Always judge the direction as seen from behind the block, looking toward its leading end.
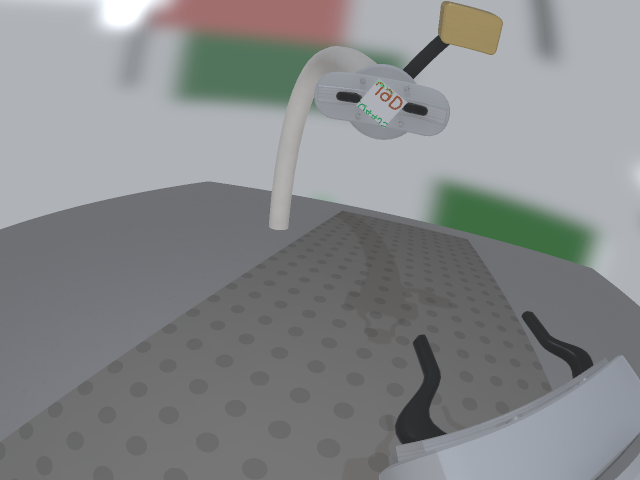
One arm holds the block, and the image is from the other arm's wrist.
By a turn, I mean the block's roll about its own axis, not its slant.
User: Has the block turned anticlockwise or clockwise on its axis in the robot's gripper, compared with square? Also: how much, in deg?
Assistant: anticlockwise, 31°
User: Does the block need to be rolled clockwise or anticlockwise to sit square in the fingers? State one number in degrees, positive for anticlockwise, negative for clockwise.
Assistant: -31
